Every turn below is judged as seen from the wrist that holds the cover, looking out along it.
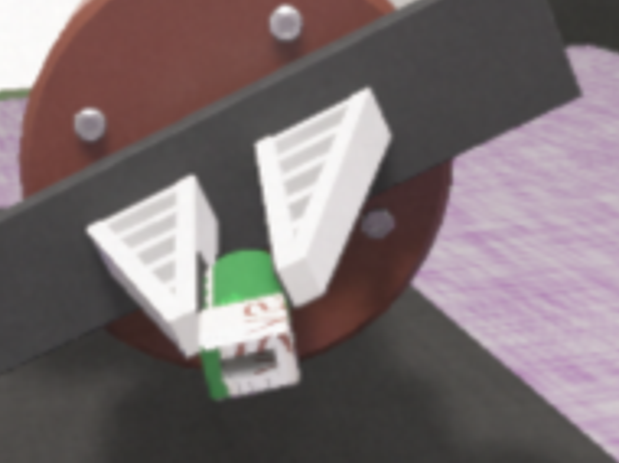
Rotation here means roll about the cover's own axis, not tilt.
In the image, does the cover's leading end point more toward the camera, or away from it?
toward
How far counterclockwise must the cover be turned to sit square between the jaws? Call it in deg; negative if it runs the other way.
-14
